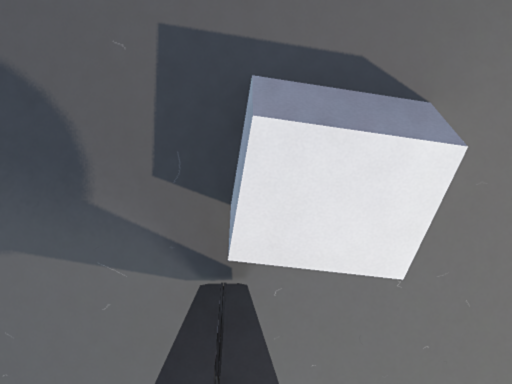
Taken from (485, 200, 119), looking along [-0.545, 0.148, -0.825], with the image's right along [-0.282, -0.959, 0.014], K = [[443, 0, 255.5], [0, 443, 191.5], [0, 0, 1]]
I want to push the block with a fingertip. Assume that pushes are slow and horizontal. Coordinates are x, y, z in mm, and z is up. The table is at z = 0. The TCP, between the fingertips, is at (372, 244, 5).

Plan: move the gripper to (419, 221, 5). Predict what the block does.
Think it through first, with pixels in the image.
The push goes from (224, 288) to (244, 167).
In the image, it goes mostly up.
The center of mass is at (330, 180). Projected to the push's height, it's at (325, 165).
The push's line passes left of the center of mass.
Pushing up, left of the center of mass, turns it clockwise.
Answer: It slides, and turns clockwise by about 25° (seen from above).

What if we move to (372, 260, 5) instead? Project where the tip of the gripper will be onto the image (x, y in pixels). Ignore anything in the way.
(183, 297)

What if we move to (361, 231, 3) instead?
(266, 296)
